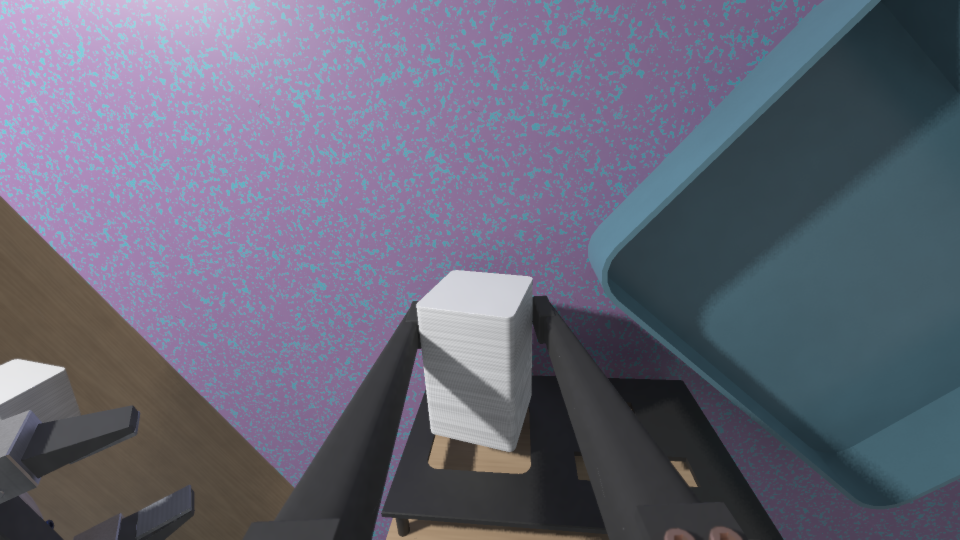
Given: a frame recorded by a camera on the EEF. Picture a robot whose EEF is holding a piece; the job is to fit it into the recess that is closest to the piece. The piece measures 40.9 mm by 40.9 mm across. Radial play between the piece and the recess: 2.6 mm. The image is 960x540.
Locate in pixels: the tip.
(483, 411)
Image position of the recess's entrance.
(482, 430)
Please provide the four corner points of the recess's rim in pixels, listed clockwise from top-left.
(444, 396), (529, 399), (531, 474), (424, 468)
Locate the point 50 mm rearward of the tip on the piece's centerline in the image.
(479, 323)
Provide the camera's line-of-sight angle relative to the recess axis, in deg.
46°
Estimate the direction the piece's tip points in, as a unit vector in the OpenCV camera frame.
[0.04, 0.93, 0.37]
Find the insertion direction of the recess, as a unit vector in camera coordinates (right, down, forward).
[0.04, 0.93, 0.36]
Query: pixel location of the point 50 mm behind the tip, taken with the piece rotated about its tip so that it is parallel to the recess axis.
(480, 322)
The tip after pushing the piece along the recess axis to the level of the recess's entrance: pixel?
(484, 420)
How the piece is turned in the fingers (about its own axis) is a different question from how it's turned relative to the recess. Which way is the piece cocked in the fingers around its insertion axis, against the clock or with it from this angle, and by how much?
With the clock, 20°
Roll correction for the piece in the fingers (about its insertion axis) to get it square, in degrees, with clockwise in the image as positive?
-20°
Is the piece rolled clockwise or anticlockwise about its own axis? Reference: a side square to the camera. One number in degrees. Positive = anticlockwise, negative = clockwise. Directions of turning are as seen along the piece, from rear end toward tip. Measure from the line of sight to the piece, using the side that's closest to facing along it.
-20
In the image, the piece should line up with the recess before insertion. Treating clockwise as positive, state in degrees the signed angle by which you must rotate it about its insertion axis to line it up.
-13°
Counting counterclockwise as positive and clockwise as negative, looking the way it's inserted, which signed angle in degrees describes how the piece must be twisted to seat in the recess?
13°
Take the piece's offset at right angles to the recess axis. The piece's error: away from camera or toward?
Away from the camera.
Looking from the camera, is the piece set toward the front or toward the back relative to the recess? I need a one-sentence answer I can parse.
It is set toward the back.
